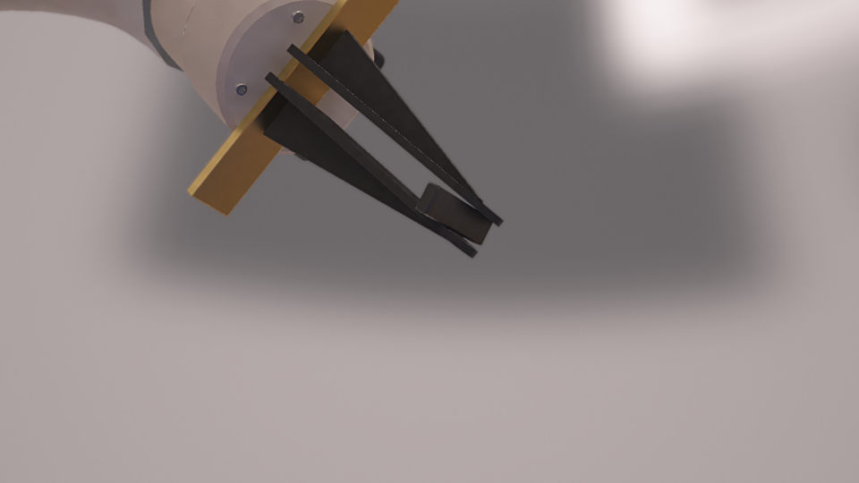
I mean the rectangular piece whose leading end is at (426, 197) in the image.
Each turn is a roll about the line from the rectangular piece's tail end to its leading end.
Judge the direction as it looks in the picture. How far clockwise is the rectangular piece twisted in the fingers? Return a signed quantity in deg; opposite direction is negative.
-13
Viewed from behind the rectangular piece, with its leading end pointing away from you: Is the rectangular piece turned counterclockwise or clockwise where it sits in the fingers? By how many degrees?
13 degrees clockwise
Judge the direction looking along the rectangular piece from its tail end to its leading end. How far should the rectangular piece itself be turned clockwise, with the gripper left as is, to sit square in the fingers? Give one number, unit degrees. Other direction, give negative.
-13
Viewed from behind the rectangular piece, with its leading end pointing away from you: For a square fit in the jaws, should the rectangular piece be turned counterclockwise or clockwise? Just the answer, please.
counterclockwise
